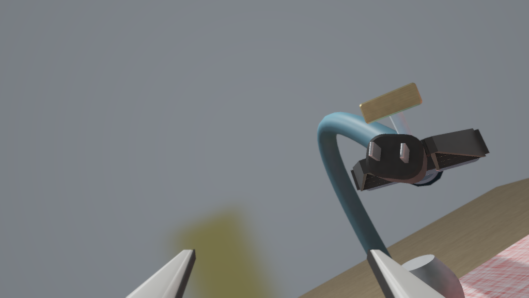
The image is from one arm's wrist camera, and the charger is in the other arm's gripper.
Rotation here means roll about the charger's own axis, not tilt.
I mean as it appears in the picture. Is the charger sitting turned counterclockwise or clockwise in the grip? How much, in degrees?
24° clockwise
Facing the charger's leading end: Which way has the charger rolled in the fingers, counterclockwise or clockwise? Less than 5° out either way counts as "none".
Clockwise
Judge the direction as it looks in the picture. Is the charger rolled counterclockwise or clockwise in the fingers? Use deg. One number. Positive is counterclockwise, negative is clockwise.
-24
